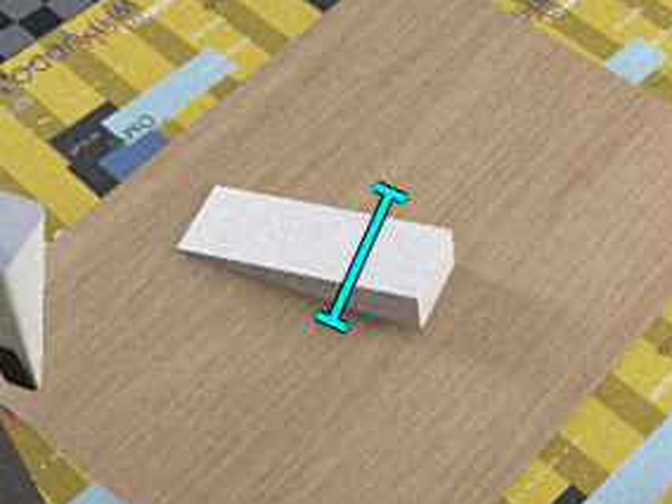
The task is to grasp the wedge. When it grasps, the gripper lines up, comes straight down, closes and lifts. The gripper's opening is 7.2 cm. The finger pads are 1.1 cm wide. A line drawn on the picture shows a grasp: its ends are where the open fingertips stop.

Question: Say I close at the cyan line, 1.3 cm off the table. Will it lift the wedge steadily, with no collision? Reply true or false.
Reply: true
